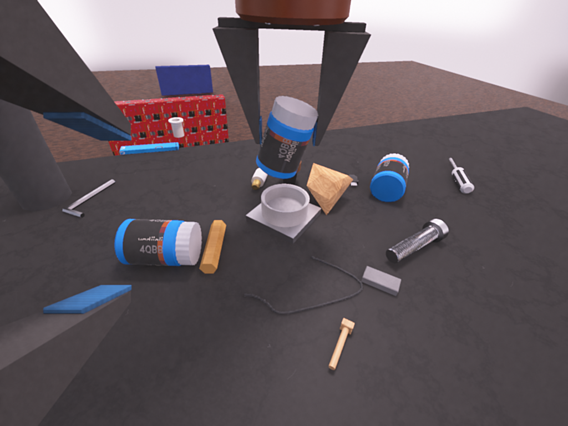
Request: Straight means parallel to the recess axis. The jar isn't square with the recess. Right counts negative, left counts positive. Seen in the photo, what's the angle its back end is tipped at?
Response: -15.7°
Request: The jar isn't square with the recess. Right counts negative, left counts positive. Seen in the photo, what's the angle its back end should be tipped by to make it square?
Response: 15.7°
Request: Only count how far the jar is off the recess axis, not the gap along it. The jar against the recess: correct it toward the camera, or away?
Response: away
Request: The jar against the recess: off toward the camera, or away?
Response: toward the camera
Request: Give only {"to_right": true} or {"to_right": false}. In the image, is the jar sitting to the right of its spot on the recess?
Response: {"to_right": false}
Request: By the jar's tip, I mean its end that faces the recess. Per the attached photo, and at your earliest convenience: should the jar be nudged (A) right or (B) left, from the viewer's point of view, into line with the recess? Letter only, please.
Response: A
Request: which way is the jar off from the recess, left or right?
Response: left
